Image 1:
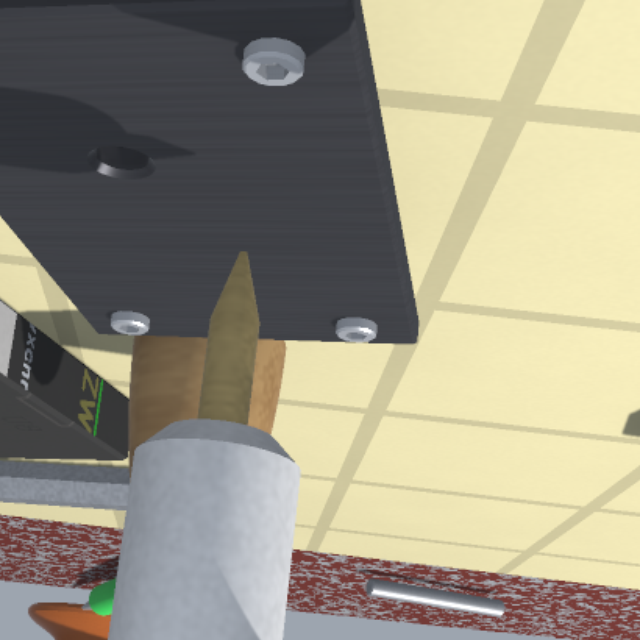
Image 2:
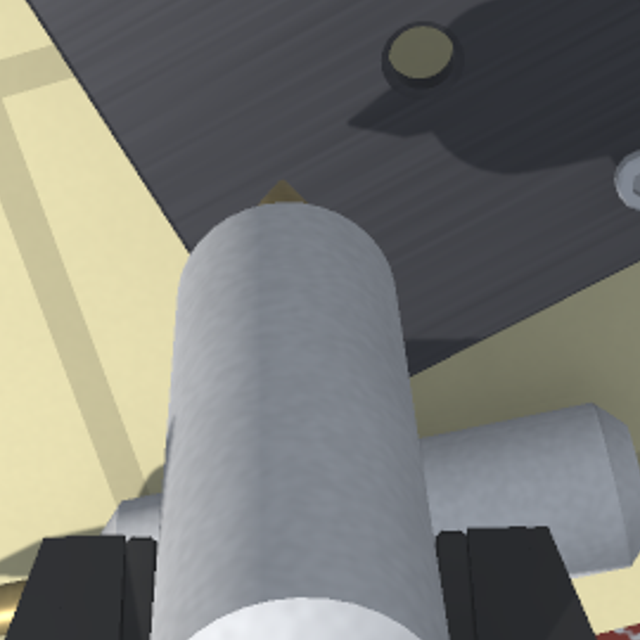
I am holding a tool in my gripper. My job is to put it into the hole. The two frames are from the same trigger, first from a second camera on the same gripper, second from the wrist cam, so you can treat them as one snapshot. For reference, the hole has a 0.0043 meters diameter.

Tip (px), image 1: [243, 252]
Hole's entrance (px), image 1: [121, 163]
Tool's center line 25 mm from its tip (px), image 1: [201, 586]
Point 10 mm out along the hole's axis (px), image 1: [103, 283]
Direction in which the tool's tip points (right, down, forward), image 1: [0.13, -0.96, 0.25]
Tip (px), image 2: [282, 183]
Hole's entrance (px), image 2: [422, 60]
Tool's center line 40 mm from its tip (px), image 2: [296, 557]
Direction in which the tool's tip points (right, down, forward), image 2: [-0.02, -0.34, 0.94]
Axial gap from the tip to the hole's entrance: 7.4 mm
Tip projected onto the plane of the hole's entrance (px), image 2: [281, 138]
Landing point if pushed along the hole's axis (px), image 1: [254, 161]
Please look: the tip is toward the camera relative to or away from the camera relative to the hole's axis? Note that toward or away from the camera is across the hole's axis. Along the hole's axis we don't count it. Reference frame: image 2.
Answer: Away
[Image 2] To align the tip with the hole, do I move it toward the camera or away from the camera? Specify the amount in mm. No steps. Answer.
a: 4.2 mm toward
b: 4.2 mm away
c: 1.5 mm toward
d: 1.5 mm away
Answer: a
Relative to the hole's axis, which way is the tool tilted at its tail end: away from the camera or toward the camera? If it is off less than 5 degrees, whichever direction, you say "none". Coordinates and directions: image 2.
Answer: none
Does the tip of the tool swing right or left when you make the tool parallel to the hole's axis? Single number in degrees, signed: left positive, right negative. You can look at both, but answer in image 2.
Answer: 0
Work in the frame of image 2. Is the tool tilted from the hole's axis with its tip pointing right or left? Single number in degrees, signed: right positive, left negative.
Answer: 0
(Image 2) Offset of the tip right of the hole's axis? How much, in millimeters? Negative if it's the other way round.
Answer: -9.7
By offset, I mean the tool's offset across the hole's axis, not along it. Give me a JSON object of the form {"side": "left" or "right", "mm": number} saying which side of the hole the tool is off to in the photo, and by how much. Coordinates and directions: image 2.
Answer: {"side": "left", "mm": 9.7}
